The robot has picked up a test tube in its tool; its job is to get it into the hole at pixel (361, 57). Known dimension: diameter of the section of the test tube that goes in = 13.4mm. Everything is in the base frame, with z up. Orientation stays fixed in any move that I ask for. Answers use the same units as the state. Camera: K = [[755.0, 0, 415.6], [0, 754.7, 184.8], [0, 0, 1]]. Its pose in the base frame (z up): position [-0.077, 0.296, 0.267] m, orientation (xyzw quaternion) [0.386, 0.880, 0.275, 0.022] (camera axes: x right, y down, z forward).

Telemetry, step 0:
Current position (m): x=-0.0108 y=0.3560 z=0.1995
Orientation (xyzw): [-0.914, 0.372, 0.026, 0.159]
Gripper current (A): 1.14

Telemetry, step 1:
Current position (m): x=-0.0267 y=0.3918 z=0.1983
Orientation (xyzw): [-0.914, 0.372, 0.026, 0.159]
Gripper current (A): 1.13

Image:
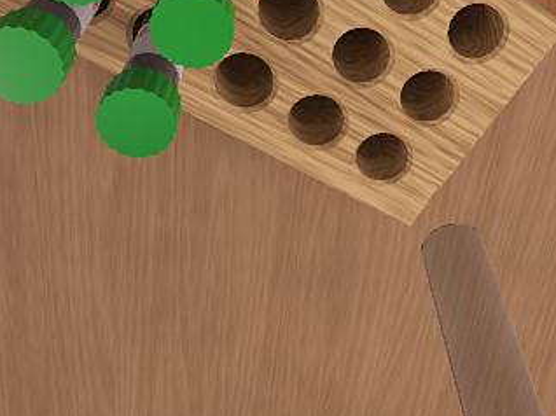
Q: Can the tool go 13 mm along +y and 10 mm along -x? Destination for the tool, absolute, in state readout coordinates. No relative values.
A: x=-0.0367 y=0.4048 z=0.1983
